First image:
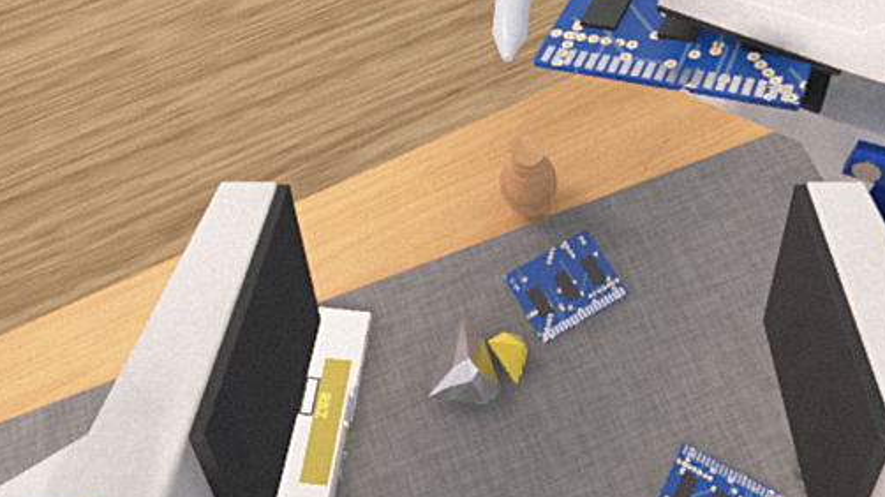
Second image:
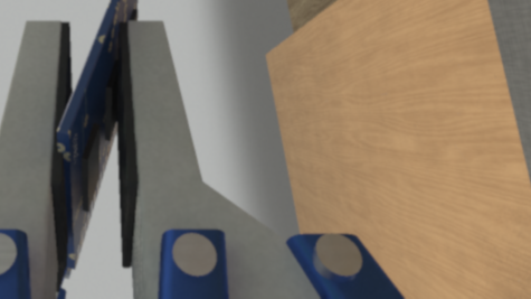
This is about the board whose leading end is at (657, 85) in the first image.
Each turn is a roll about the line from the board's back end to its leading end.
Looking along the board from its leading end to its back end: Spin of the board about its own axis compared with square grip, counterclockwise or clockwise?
counterclockwise
